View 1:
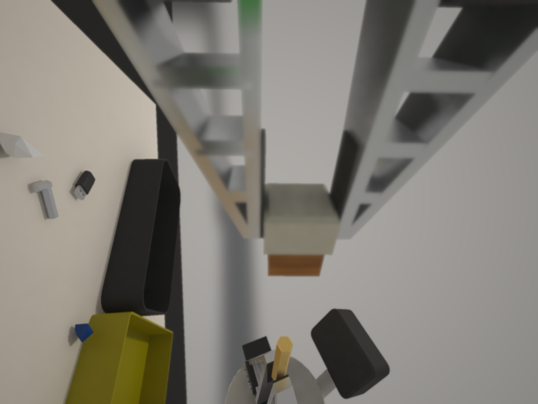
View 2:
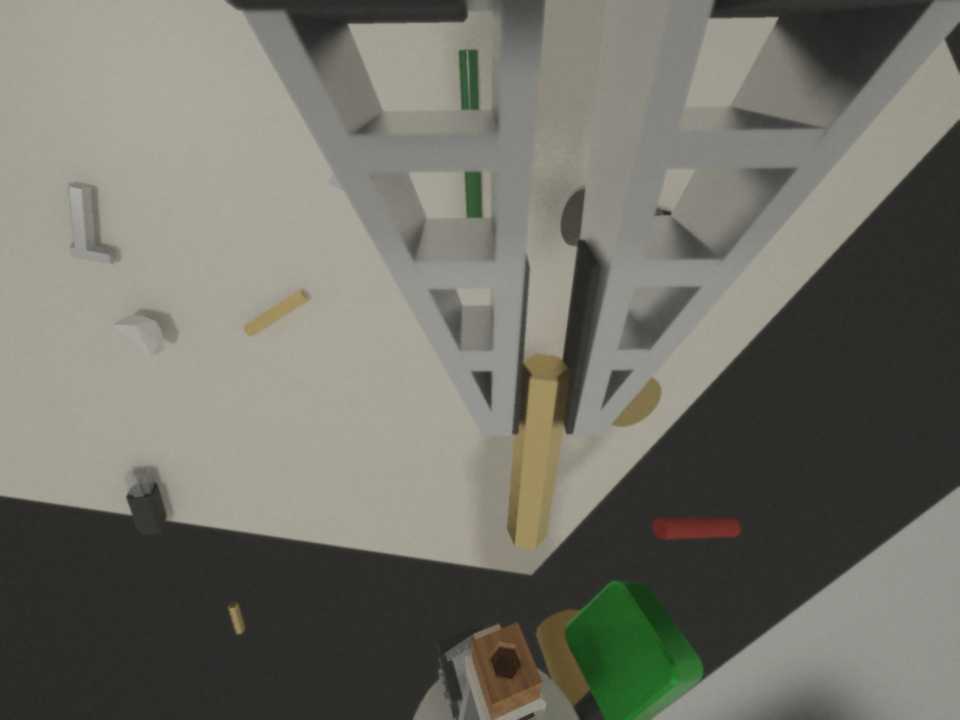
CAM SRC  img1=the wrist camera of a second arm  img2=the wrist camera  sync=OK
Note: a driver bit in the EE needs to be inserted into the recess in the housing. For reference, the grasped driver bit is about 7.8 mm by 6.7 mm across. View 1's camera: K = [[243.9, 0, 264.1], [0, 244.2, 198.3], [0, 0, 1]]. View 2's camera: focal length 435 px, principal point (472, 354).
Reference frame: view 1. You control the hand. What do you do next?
Shift the driver bit 1.9 mm left and 0.8 mm away from the camera. Then slide it straight in.
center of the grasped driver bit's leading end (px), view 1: (284, 343)
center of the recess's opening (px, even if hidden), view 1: (291, 257)
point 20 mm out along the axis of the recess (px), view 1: (287, 292)
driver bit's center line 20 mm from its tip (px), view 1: (281, 361)
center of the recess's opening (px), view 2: (505, 660)
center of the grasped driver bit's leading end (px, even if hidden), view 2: (526, 534)
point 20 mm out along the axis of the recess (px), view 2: (508, 625)
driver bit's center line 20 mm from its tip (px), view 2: (534, 459)
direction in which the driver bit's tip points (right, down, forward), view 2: [-0.01, 0.85, 0.53]
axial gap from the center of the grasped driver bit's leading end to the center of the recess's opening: 59.1 mm
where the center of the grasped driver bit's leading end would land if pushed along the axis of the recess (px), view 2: (512, 665)
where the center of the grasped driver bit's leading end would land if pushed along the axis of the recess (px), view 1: (297, 260)
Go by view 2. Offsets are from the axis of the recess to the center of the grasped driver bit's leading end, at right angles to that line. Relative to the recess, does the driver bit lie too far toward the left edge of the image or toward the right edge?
It lies too far toward the right edge.
